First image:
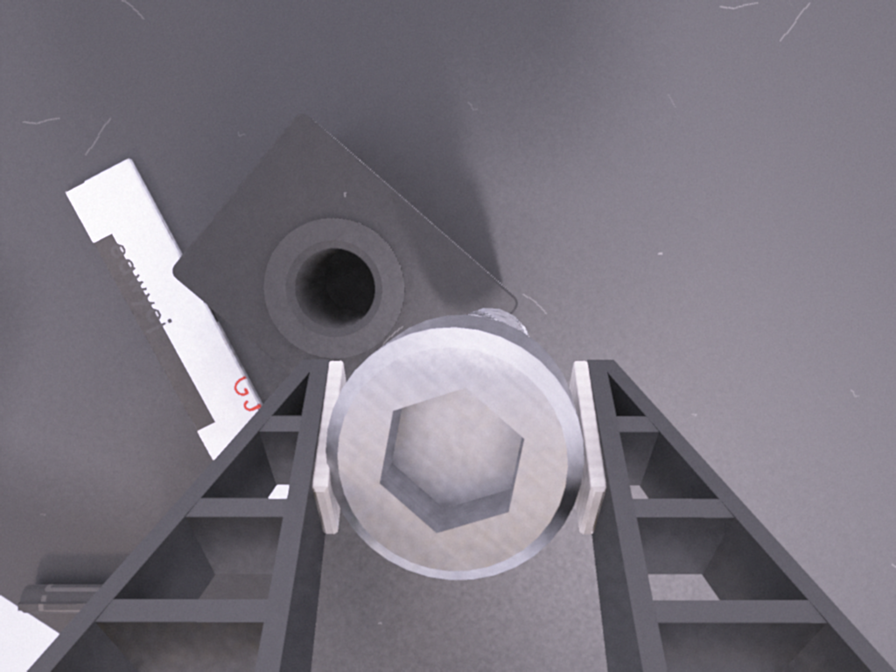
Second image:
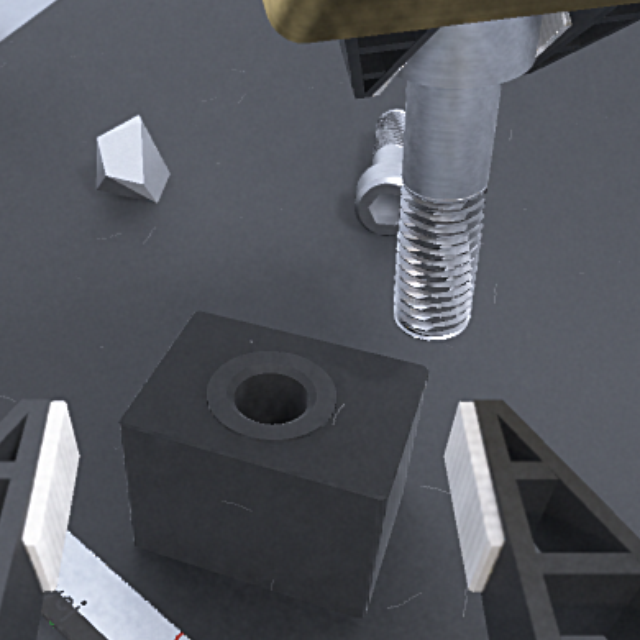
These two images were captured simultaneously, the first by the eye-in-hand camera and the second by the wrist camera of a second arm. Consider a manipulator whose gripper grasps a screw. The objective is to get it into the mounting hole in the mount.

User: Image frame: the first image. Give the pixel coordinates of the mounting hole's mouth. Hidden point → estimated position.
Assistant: (334, 289)

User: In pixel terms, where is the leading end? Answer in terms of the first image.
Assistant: (489, 350)

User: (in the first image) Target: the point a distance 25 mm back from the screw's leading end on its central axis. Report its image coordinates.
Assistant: (482, 369)

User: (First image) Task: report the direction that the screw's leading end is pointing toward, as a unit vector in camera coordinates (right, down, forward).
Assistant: [0.10, -0.14, 0.99]

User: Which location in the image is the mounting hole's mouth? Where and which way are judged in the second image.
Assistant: (271, 392)

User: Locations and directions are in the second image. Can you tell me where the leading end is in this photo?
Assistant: (430, 318)

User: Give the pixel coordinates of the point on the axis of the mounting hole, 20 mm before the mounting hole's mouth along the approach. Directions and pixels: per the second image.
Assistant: (274, 337)

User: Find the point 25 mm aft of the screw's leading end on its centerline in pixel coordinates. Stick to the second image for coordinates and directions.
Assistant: (438, 239)

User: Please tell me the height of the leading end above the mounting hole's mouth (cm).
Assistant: 2.52

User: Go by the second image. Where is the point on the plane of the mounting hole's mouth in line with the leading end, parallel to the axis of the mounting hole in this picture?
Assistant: (416, 389)

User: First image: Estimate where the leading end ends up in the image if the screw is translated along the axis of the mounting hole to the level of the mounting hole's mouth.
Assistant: (484, 336)

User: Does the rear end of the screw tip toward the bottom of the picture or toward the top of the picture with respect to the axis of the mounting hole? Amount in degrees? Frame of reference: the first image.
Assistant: 0.3° down

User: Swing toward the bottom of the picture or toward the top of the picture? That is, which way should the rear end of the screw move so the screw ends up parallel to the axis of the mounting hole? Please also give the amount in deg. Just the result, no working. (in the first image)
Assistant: 0.3° up

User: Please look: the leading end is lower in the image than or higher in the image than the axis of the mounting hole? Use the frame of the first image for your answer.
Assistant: Lower

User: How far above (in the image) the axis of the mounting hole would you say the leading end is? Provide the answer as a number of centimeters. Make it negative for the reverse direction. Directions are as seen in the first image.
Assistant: -1.23

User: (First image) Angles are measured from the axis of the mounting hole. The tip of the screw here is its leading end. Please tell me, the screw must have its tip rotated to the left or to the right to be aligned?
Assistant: To the left.

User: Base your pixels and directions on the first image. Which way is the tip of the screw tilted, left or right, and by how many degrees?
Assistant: Right, 5.8 degrees

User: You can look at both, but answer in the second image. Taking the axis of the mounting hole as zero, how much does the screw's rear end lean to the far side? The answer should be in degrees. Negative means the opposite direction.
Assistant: -3.1

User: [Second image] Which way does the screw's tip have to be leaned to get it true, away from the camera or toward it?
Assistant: Toward

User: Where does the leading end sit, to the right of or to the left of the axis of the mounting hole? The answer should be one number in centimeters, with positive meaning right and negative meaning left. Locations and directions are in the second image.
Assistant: 3.99

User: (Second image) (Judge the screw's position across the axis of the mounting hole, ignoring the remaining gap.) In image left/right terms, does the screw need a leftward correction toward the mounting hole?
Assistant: Yes
